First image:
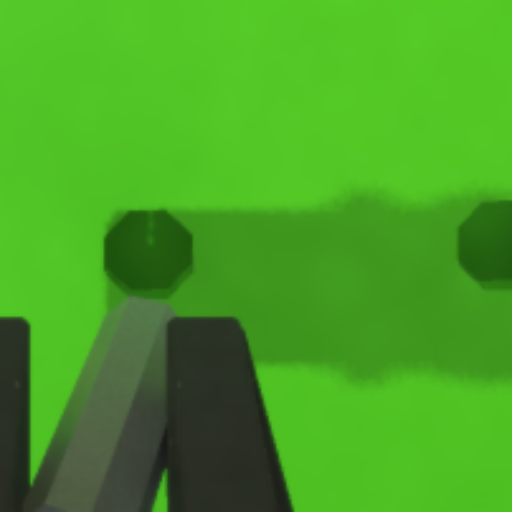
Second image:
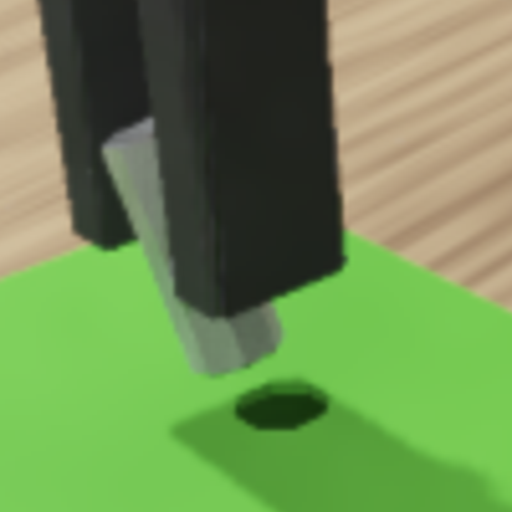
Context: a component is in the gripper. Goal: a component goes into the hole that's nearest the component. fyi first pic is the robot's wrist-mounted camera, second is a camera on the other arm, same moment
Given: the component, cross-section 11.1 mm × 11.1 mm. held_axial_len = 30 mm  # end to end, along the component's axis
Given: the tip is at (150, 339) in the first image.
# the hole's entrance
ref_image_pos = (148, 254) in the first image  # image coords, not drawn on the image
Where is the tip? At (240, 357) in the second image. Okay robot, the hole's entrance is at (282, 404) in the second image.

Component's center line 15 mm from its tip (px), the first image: (113, 441)
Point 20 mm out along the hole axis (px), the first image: (156, 361)
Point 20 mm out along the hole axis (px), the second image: (267, 260)
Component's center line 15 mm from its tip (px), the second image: (195, 243)
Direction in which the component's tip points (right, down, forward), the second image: [0.33, 0.90, 0.30]
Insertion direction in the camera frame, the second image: [0.05, 0.87, 0.49]
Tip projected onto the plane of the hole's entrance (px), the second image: (247, 419)
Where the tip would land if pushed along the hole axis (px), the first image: (147, 294)
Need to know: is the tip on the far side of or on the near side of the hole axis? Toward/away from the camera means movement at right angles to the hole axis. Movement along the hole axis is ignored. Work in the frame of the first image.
Far side
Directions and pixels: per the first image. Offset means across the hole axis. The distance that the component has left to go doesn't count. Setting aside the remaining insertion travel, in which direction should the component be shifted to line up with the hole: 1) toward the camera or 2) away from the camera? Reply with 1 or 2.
1
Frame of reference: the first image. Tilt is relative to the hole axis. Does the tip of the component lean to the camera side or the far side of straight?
It leans to the camera side, by 4.7°.
